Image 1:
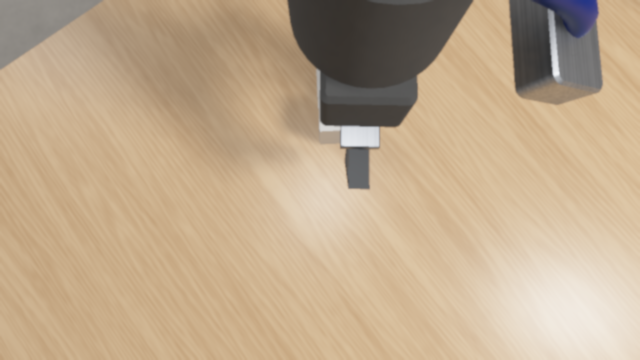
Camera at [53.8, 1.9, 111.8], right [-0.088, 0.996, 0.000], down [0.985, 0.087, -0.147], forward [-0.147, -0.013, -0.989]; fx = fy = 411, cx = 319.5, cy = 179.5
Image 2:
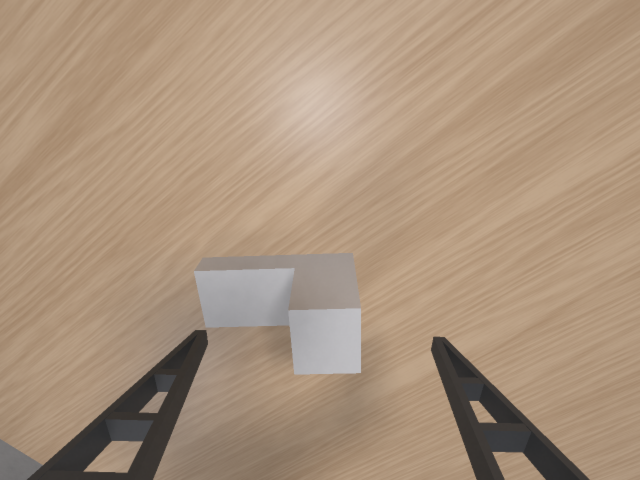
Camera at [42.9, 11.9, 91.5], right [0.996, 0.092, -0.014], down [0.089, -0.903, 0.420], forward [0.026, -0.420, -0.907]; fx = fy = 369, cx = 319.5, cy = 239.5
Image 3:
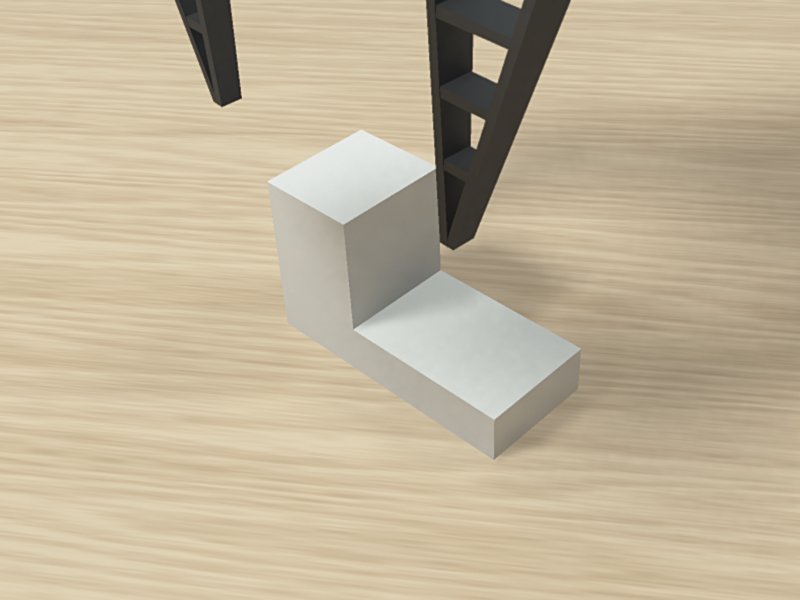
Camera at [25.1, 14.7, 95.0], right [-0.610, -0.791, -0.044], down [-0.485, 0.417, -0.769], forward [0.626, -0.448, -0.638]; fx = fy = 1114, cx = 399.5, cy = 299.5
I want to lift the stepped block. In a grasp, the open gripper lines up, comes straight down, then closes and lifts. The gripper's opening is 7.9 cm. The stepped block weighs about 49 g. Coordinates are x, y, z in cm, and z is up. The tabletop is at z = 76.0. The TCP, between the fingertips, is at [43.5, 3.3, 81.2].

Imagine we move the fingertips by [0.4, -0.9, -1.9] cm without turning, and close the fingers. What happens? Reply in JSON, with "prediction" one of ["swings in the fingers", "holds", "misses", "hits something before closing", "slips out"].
{"prediction": "holds"}

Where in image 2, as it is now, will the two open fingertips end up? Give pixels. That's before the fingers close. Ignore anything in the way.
[232, 324] and [424, 330]

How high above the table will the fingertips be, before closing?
3.3 cm
